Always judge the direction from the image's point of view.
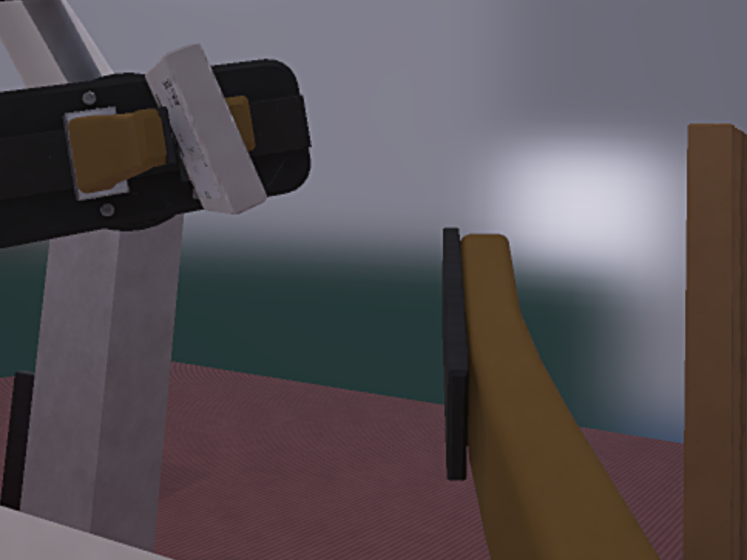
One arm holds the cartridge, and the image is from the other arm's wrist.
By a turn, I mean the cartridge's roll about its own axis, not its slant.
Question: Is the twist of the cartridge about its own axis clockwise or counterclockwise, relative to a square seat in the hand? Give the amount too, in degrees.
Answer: Counterclockwise, 14°
